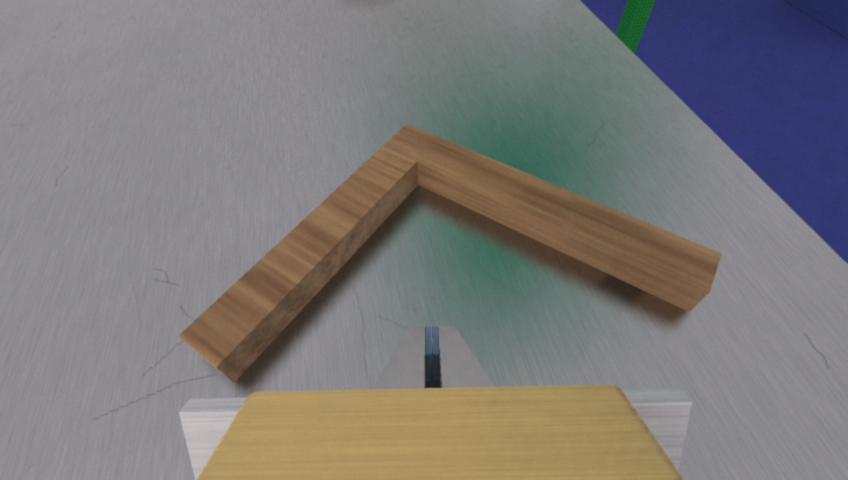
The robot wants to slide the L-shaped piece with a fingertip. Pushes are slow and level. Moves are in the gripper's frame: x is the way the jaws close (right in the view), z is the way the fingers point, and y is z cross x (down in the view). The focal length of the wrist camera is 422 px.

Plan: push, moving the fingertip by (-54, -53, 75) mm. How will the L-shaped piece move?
It slides, and turns clockwise by about 25° (seen from above).

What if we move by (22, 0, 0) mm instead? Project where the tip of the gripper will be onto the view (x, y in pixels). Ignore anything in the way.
(493, 337)

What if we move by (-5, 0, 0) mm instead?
(419, 338)
